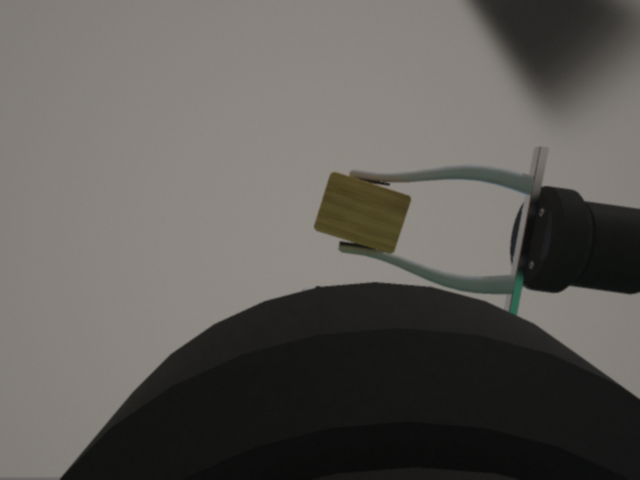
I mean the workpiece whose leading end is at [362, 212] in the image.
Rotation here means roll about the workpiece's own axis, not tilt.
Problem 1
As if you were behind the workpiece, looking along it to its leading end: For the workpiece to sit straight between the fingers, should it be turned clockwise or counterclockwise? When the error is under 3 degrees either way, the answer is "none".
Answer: clockwise
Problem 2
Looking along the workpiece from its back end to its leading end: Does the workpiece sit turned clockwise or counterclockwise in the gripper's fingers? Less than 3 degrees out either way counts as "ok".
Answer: counterclockwise
